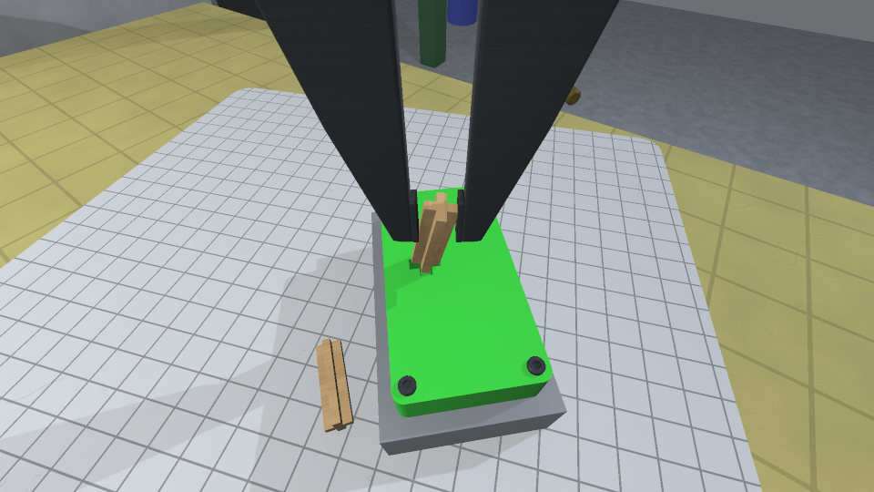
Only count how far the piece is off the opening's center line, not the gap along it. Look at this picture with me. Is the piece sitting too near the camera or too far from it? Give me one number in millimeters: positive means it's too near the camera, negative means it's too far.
+0.9 mm
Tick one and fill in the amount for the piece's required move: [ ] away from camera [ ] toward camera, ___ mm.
Away from camera, 0.9 mm
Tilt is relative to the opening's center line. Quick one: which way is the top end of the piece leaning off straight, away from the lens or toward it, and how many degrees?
Toward the lens, 9.8°
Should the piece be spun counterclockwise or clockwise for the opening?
Counterclockwise
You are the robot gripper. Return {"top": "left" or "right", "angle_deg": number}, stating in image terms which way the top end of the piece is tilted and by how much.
{"top": "right", "angle_deg": 9.2}
